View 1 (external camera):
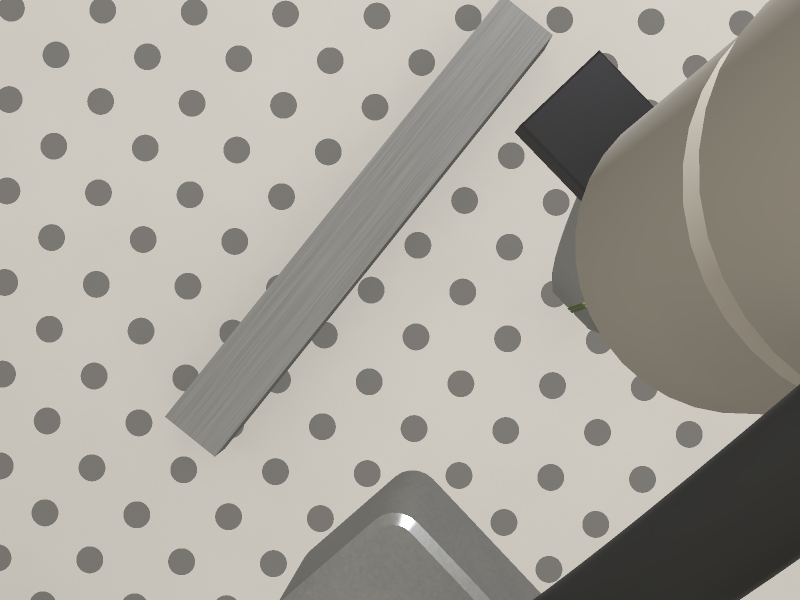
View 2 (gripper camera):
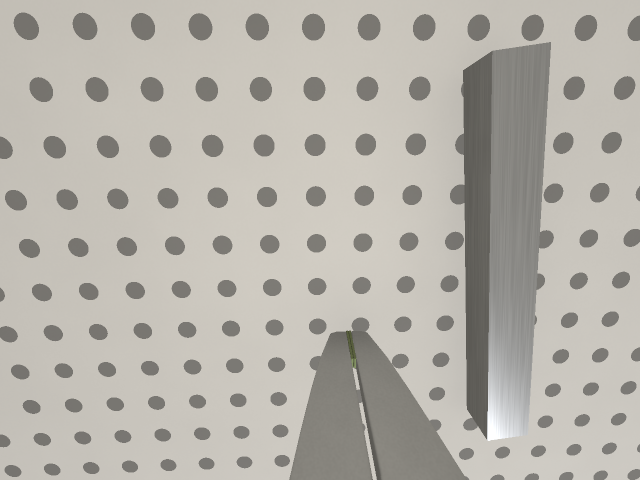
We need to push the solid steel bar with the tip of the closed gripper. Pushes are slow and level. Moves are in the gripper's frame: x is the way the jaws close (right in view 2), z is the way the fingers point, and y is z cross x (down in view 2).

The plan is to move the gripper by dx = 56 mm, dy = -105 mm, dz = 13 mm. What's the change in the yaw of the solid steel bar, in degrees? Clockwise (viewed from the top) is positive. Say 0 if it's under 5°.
13
